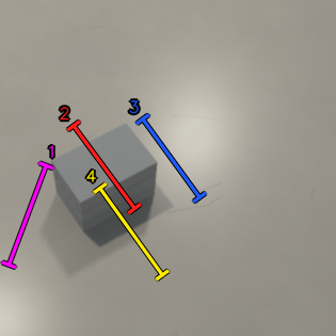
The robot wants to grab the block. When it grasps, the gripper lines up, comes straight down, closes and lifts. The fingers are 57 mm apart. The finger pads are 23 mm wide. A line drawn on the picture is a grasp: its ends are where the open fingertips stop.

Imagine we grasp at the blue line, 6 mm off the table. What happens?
The fingers miss it, and close on air.
